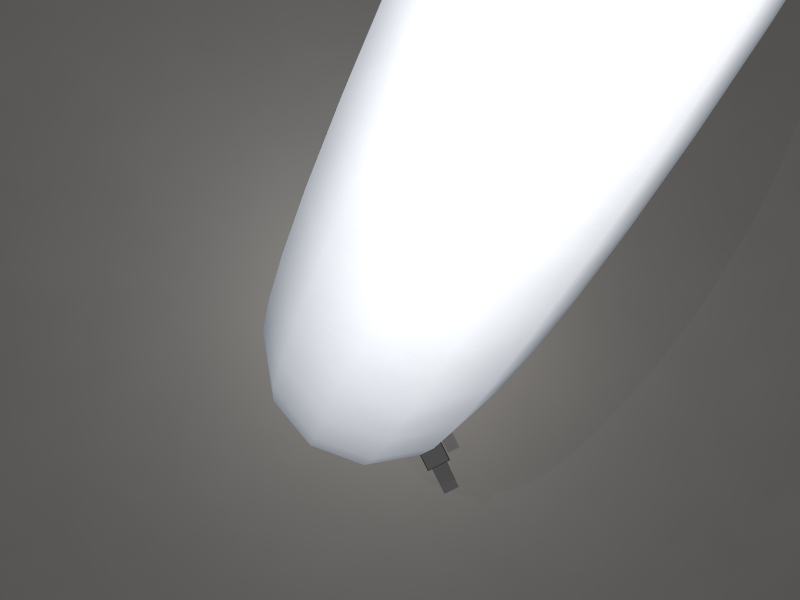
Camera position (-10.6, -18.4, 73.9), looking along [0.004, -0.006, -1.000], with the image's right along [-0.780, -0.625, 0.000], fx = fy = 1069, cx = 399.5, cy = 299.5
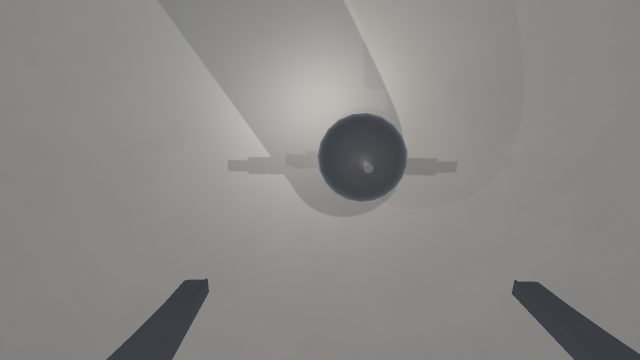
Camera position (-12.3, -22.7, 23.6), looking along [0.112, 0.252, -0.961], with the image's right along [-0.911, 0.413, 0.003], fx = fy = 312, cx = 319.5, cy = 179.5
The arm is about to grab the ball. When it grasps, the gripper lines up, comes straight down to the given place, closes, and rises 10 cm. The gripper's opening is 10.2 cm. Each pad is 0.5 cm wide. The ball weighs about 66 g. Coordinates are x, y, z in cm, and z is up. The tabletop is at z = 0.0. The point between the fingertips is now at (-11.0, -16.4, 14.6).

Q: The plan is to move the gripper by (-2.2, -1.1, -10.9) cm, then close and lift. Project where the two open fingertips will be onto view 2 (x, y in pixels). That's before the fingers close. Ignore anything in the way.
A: (285, 159) and (441, 160)

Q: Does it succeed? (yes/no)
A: yes

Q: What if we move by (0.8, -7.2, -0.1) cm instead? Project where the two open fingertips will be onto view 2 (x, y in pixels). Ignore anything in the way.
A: (58, 92) and (419, 95)

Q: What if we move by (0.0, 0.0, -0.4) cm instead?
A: (212, 278) and (505, 279)

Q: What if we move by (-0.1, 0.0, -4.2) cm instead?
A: (241, 230) and (461, 231)

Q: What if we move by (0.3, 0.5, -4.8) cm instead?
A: (242, 236) and (451, 237)

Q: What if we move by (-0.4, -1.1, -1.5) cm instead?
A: (217, 234) and (491, 235)

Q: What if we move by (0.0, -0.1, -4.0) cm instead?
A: (237, 230) and (459, 232)
